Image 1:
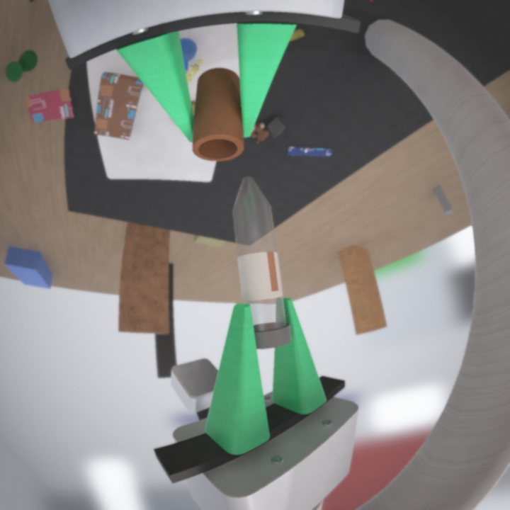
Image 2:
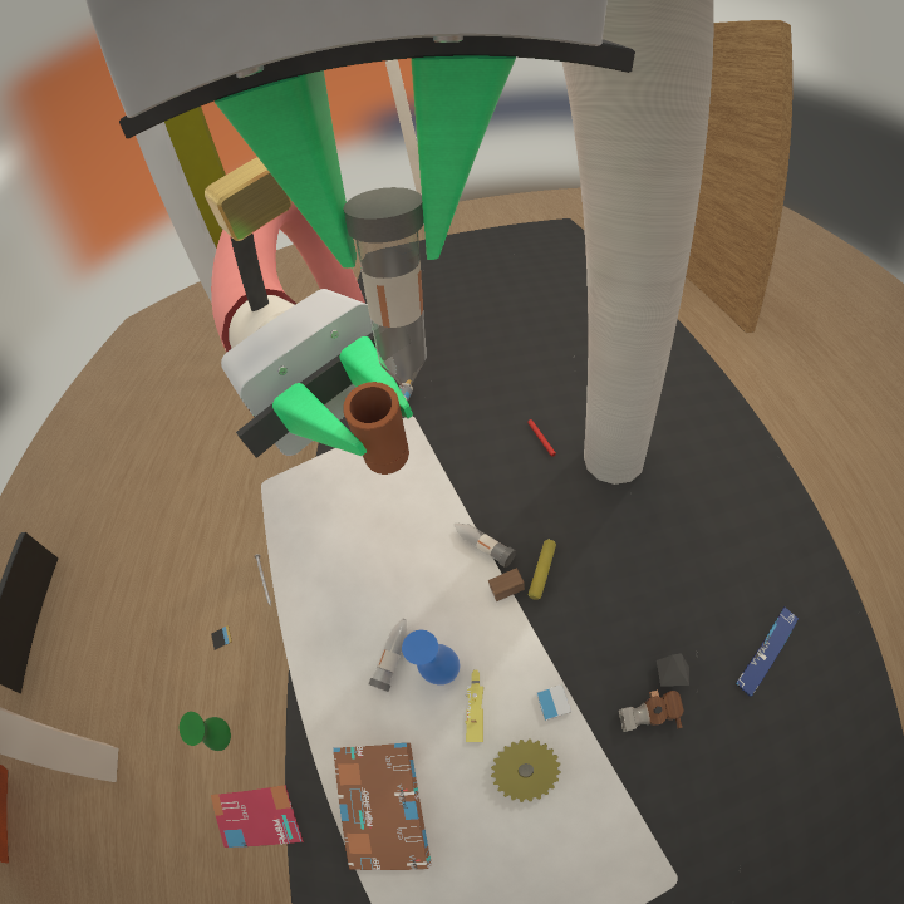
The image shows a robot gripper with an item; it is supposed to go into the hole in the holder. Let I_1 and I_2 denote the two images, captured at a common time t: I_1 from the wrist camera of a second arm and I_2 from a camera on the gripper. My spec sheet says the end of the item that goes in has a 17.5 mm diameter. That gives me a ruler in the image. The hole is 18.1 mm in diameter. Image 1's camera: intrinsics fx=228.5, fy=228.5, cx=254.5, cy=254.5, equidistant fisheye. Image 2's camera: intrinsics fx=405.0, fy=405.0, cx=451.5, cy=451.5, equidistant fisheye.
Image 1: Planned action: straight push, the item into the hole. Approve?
No. Swing the item's tail end 3° left and 4° farther from the camera, pivoting on its leading end. Move the item 13.6 mm left and 8.9 mm closer to the camera. Then push it straight in.

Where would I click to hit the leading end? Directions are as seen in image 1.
(248, 178)

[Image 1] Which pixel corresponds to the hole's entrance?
(217, 149)

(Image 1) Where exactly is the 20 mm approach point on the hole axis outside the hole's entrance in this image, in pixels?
(218, 188)

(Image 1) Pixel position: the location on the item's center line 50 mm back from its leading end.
(260, 283)

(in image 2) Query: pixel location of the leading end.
(406, 383)

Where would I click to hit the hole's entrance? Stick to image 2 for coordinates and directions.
(370, 404)

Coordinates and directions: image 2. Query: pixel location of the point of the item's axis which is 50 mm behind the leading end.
(392, 278)

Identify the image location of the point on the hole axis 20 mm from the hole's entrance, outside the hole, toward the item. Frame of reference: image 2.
(361, 376)

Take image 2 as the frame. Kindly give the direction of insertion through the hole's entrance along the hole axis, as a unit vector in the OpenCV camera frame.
[0.00, 0.44, 0.90]

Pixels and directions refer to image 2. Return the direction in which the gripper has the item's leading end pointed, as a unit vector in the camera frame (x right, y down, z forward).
[0.00, 0.51, 0.86]

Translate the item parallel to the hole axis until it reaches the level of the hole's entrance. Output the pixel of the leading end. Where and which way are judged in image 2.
(409, 400)

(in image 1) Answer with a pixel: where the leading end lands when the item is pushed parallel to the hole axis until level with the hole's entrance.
(246, 157)

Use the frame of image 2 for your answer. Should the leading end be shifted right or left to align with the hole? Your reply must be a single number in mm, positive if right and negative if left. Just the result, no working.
-16.0

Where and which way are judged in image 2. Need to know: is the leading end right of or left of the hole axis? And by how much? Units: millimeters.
Right, 16.0 mm
